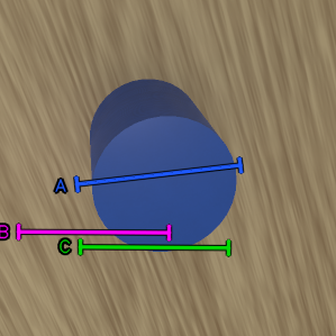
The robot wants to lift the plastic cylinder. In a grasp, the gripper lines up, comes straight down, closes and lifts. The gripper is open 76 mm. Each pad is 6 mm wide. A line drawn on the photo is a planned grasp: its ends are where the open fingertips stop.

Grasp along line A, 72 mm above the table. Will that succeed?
Yes.
